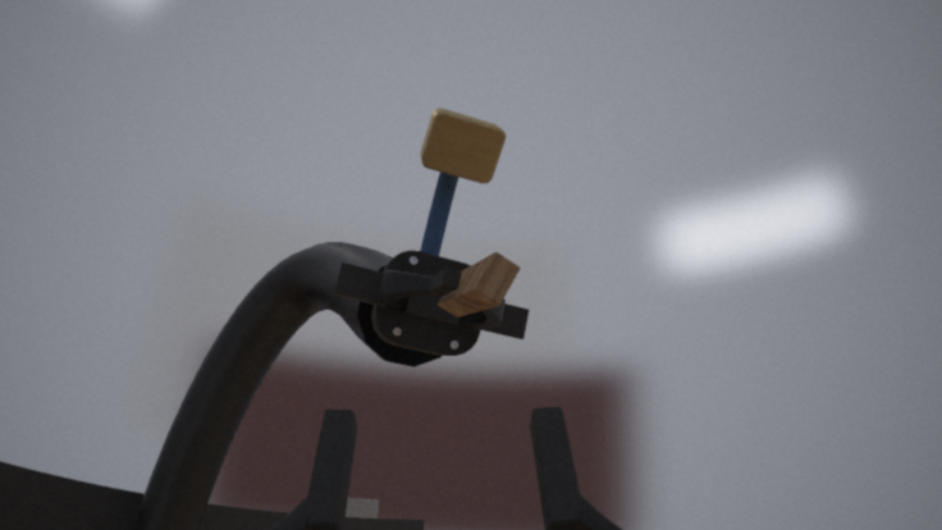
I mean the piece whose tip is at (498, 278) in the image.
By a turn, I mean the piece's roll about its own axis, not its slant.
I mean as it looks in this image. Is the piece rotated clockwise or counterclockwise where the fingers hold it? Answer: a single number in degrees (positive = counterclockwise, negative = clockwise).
-19
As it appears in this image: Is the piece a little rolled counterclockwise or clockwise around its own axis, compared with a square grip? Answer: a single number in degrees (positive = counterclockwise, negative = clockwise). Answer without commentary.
-19
